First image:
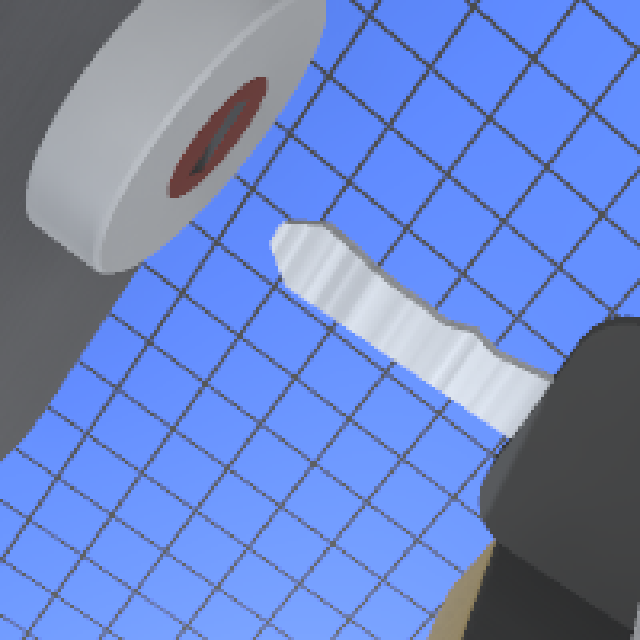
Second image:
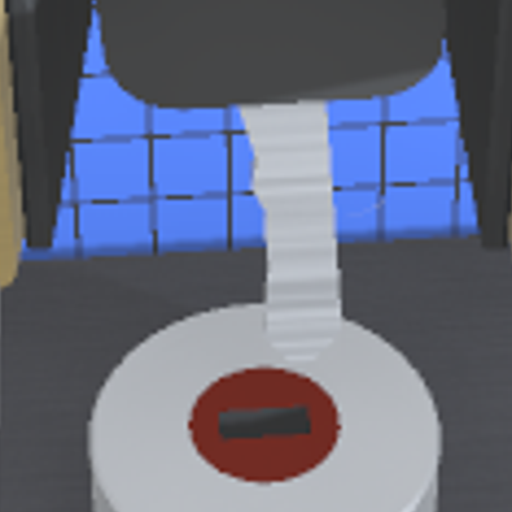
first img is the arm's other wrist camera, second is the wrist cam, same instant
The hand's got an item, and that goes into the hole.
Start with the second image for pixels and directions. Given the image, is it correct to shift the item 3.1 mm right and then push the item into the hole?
No. That move goes the wrong way. Swing the item's rear end 4 degrees right, pivoting on its tip. Twist it 5 degrees counterclockwise, as seen from its rear end. Shift the item 3.1 mm left. Then guide it straight in.
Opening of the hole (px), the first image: [218, 138]
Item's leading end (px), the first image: [279, 230]
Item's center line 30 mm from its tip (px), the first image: [560, 424]
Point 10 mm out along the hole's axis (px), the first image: [315, 215]
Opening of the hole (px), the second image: [264, 422]
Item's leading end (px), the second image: [301, 350]
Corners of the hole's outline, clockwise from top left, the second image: [218, 411], [307, 405], [311, 434], [220, 440]
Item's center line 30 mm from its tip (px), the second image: [276, 58]
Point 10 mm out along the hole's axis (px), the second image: [264, 336]
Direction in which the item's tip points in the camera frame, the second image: [0.07, 0.89, 0.45]
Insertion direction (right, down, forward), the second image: [0.00, 0.89, 0.46]
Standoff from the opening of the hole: 8.4 mm
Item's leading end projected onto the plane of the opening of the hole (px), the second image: [300, 422]
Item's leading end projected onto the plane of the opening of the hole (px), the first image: [198, 166]
